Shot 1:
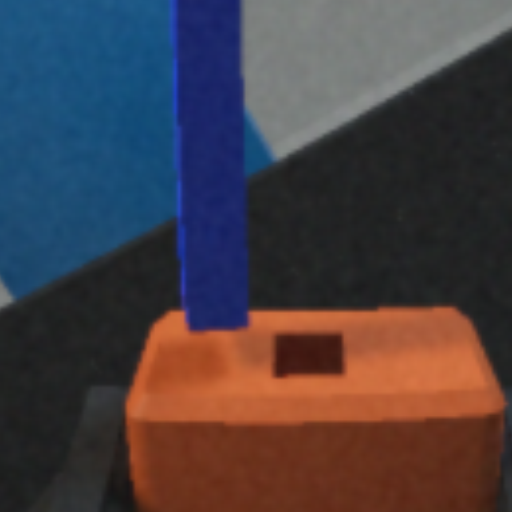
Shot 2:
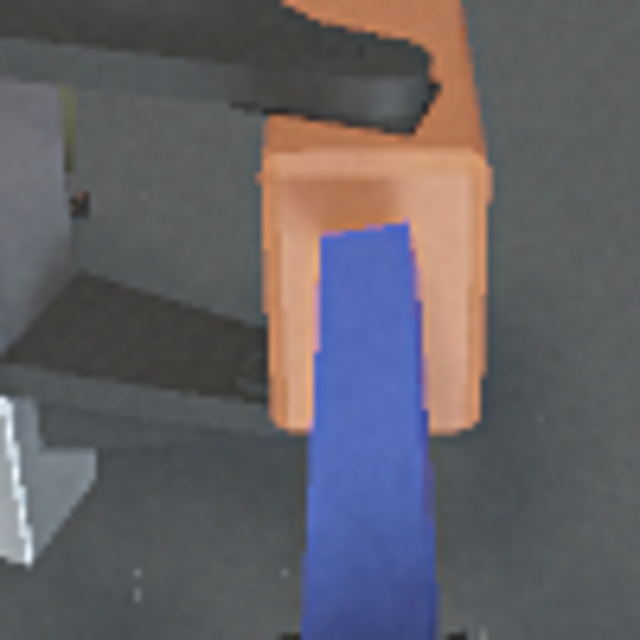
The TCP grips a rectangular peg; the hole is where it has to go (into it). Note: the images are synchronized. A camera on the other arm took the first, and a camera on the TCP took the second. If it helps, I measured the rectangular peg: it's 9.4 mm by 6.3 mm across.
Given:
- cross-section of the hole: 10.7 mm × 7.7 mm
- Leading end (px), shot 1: [214, 314]
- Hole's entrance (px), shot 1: [308, 353]
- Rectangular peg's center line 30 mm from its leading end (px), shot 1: [205, 35]
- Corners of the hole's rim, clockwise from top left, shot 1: [274, 333], [342, 332], [347, 376], [272, 377]
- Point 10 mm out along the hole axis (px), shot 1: [308, 268]
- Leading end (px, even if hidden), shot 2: [370, 251]
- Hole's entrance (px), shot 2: [366, 306]
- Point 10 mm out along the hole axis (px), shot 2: [366, 358]
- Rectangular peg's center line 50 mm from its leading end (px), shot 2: [372, 586]
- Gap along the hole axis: 5 mm
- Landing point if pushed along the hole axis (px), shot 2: [370, 229]
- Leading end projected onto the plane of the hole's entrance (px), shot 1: [216, 352]
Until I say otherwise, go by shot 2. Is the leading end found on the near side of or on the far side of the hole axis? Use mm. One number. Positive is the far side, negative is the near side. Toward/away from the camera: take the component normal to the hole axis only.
-10
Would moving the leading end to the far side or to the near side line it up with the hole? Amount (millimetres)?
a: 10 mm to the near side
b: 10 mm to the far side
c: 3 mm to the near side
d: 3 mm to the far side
b
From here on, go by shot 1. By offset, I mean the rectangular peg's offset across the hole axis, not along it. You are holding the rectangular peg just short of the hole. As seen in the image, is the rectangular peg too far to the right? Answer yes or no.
No
